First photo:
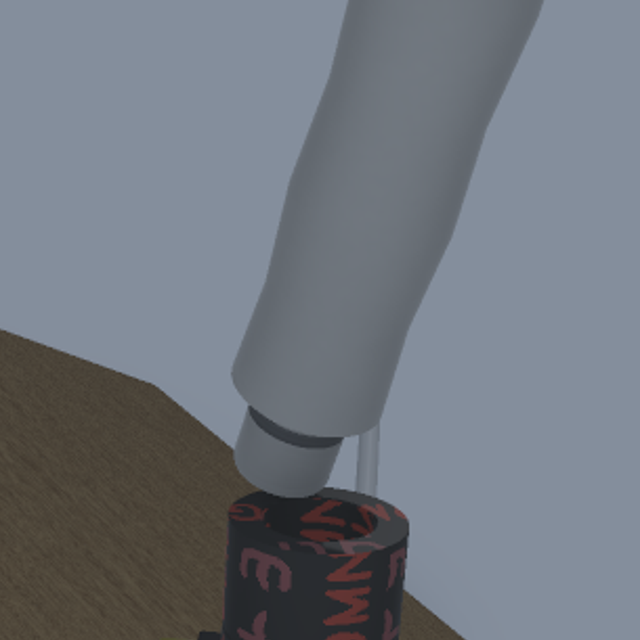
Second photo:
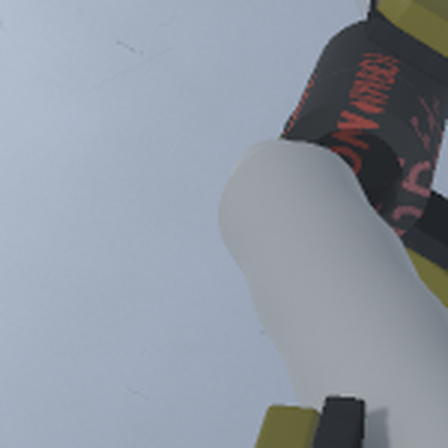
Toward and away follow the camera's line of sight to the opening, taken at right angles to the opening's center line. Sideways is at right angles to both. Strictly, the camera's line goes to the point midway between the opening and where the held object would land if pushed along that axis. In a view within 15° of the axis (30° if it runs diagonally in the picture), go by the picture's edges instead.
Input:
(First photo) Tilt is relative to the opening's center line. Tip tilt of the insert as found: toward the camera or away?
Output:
As found, the tip is tilted 16° away from the camera.
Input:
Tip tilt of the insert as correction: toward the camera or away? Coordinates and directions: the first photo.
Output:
As correction, the tip should be tilted 16° toward the camera.
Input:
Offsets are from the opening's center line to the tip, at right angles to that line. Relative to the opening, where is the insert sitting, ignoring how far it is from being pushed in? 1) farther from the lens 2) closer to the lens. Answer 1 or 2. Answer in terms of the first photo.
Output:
1
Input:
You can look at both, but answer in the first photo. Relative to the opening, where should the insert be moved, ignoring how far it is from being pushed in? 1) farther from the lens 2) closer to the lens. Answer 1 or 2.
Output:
2
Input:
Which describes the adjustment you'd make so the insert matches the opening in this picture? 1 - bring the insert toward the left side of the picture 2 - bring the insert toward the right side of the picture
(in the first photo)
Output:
2
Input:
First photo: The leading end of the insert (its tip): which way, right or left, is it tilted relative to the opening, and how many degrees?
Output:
Left, 13°
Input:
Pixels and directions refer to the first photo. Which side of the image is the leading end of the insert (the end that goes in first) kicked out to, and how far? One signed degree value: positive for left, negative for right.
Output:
13°
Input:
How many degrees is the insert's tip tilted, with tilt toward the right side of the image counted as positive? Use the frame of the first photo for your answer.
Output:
-13°
